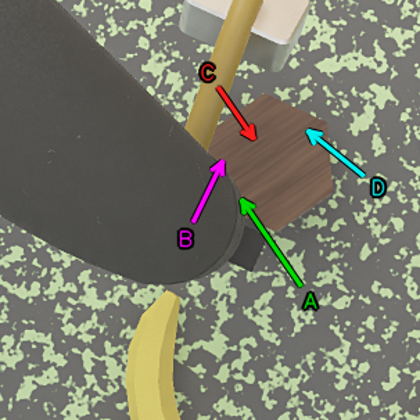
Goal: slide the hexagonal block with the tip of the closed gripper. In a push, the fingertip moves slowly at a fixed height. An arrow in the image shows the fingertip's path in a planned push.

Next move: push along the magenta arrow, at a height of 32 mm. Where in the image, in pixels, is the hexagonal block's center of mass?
(271, 164)

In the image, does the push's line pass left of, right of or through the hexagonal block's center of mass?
Left of it

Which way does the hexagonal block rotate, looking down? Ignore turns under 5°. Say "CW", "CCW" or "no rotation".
CW
